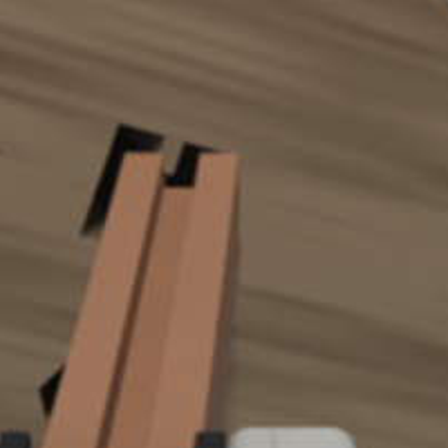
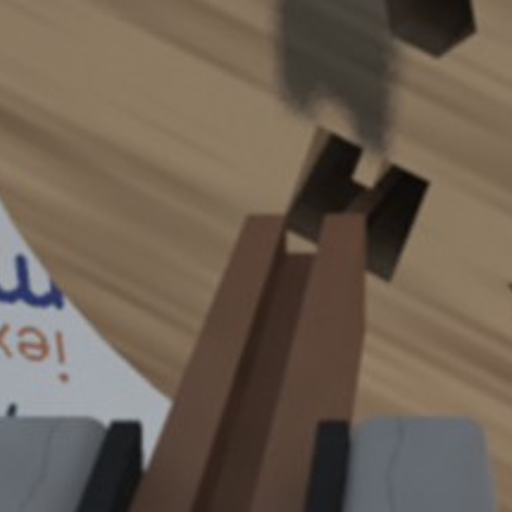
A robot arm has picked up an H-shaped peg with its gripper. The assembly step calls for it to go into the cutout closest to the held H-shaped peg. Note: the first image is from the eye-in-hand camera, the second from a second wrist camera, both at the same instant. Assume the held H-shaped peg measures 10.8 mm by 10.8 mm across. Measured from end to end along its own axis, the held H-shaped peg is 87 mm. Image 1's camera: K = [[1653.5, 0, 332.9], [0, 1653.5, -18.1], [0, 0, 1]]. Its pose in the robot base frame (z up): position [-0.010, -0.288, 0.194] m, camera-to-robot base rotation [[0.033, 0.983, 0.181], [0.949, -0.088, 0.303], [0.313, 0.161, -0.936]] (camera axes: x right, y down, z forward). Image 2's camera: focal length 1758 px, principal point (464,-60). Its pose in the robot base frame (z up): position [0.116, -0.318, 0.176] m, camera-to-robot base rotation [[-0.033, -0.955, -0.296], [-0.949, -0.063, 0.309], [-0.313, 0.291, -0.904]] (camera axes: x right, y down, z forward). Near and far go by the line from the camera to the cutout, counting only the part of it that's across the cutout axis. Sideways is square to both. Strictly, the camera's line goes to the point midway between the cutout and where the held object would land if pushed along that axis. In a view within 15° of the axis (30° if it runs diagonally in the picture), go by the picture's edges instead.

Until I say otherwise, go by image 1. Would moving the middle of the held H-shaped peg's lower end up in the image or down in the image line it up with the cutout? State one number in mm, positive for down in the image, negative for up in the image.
2.0
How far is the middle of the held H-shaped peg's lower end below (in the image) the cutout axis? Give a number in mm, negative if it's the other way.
-2.0
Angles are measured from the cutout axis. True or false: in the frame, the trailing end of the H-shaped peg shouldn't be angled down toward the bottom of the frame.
True
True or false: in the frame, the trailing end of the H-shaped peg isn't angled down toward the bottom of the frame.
False
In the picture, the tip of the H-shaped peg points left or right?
right
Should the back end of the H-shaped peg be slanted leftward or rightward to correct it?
It should be slanted rightward.
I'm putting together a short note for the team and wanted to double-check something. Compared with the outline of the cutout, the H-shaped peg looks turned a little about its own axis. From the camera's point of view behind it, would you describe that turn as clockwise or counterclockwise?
Counterclockwise
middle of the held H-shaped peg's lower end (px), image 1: (184,202)
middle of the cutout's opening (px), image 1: (155,194)
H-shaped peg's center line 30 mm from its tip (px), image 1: (152,371)
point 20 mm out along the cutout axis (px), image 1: (201,256)
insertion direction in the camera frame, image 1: [-0.31, -0.16, 0.94]
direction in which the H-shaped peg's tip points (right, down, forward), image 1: [0.00, -0.32, 0.95]
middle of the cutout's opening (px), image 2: (353,204)
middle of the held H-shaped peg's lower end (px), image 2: (307,268)
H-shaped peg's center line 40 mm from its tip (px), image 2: (257,461)
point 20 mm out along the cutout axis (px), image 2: (268,303)
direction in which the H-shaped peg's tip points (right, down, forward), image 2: [0.00, -0.15, 0.99]
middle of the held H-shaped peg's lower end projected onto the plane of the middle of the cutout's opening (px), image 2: (346,222)
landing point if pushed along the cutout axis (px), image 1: (162,175)
